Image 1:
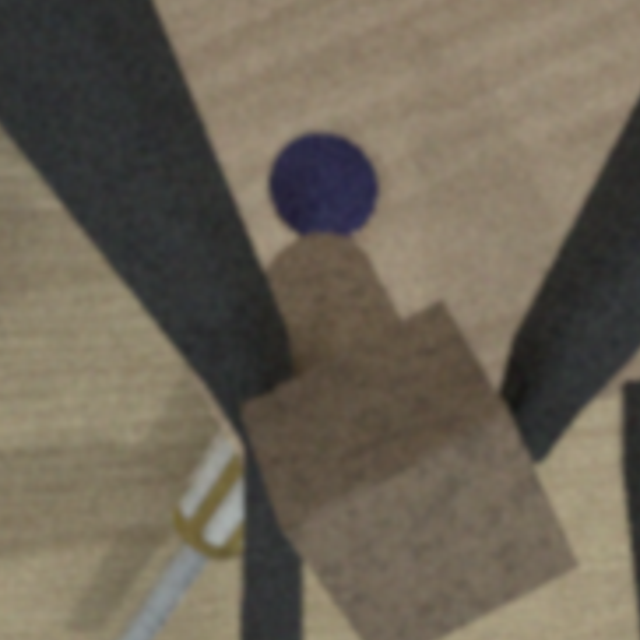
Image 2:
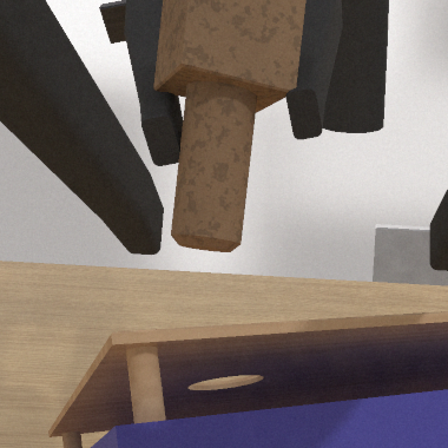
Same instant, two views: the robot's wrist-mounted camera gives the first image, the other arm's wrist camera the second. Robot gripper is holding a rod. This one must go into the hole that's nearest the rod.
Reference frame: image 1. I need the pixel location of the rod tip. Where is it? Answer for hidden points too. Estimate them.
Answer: (315, 280)

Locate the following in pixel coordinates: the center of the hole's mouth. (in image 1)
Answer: (323, 190)

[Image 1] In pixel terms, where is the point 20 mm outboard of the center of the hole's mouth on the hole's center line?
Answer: (317, 228)

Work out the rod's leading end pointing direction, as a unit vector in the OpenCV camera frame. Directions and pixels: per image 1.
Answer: [-0.32, -0.66, 0.68]

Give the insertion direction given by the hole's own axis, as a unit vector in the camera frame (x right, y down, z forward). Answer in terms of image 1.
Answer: [-0.06, -0.52, 0.85]

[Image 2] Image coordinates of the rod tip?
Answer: (205, 248)

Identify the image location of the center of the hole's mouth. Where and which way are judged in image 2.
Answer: (224, 373)

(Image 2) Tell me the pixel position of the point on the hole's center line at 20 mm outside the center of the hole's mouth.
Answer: (213, 288)

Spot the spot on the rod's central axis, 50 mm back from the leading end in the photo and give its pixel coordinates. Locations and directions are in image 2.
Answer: (229, 26)

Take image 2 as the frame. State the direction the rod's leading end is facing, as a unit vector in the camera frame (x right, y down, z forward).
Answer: [-0.12, 0.99, 0.03]

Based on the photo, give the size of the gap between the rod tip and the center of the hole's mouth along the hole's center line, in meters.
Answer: 0.028 m

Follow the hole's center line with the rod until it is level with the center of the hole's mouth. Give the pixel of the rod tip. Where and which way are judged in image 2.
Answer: (221, 370)

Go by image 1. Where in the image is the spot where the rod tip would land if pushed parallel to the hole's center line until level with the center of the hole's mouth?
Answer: (323, 221)

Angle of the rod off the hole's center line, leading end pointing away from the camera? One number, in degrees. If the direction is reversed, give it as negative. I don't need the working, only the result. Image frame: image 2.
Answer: 13

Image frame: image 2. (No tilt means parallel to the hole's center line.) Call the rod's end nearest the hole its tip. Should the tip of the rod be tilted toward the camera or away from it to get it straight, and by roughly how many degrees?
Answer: Toward the camera, 13°

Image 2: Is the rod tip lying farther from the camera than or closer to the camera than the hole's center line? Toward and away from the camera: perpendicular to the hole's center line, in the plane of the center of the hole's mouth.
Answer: Closer

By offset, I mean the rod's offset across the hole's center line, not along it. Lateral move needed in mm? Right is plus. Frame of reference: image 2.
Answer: 1 mm

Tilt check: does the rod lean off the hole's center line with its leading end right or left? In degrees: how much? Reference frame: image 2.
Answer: Left, 14 deg

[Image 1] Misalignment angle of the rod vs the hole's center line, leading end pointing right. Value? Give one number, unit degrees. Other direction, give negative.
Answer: -17
